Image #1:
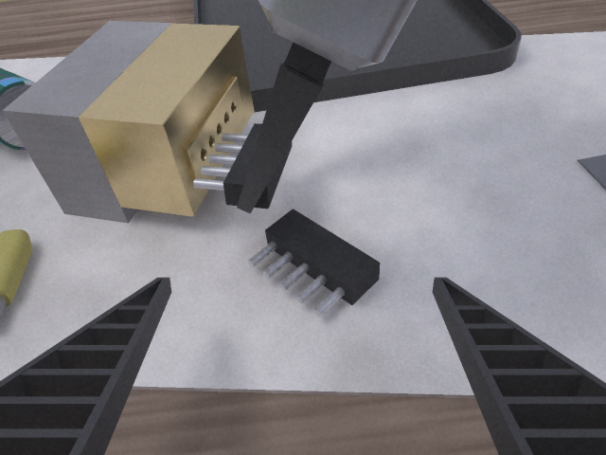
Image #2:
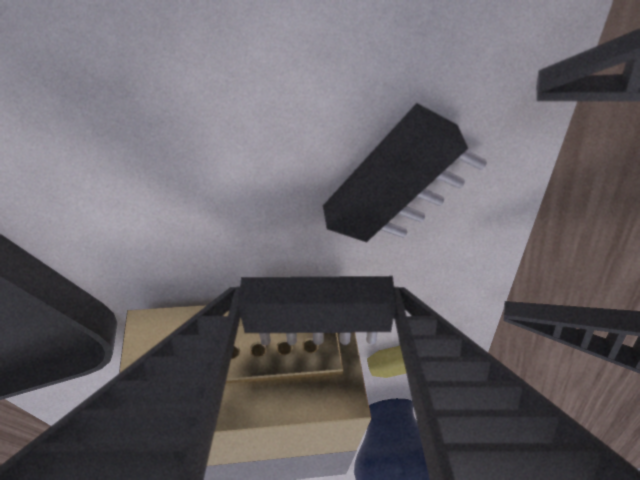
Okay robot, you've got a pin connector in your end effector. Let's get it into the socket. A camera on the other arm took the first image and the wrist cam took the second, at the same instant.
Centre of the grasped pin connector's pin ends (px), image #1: x=210, y=158
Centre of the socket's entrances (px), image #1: x=219, y=129
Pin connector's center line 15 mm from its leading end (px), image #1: x=249, y=161
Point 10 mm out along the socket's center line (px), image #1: x=243, y=131
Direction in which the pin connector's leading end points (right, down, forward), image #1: [-0.98, -0.10, 0.14]
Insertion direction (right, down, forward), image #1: [-0.96, -0.13, 0.23]
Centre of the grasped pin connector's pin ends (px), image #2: x=318, y=340
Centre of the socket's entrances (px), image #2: x=258, y=349
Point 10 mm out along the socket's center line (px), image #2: x=257, y=333
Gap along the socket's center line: 0.0035 m
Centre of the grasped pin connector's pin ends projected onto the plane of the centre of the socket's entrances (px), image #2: x=317, y=345
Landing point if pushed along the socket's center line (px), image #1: x=201, y=157

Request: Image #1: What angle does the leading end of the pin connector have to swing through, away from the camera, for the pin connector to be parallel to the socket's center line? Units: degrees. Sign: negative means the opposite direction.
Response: 6

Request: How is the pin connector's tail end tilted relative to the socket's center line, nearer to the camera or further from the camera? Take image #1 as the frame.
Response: Further

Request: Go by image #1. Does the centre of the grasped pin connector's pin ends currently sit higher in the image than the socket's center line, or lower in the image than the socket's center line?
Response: Lower

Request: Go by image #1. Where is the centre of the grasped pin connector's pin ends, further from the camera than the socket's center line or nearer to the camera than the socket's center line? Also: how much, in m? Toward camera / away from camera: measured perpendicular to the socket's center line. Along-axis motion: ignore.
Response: 0.0144 m nearer

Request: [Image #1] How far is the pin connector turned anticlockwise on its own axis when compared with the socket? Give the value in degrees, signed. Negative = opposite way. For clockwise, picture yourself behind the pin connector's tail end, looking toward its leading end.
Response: -7

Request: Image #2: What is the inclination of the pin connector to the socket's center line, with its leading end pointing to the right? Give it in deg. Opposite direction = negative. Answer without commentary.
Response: 5

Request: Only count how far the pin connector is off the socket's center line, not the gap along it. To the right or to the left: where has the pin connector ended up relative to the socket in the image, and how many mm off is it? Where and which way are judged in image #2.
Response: To the right, 18.1 mm
